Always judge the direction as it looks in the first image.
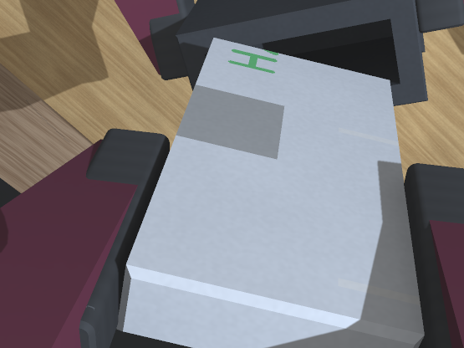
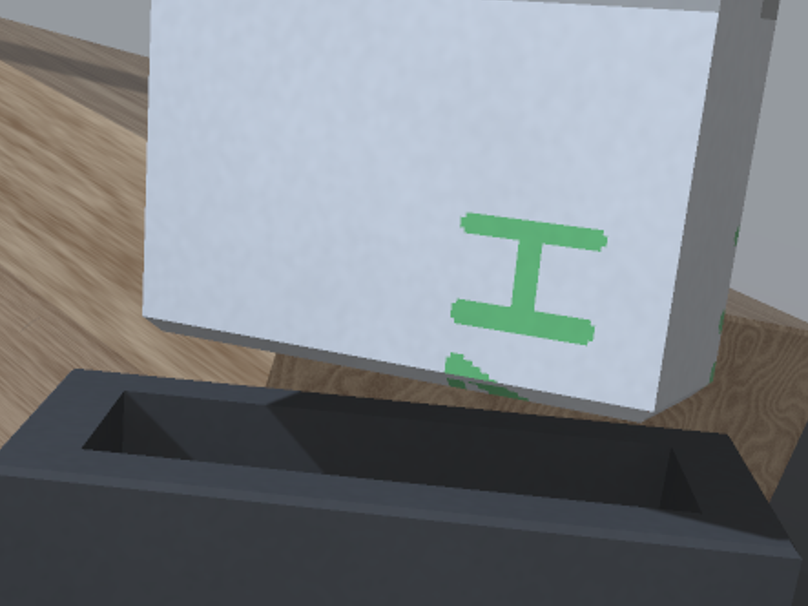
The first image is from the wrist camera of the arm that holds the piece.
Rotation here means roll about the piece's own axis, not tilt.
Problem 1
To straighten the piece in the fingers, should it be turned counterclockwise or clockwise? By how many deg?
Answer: counterclockwise, 8 deg

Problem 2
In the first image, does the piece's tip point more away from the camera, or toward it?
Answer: away

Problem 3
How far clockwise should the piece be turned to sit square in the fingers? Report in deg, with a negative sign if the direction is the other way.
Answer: -8
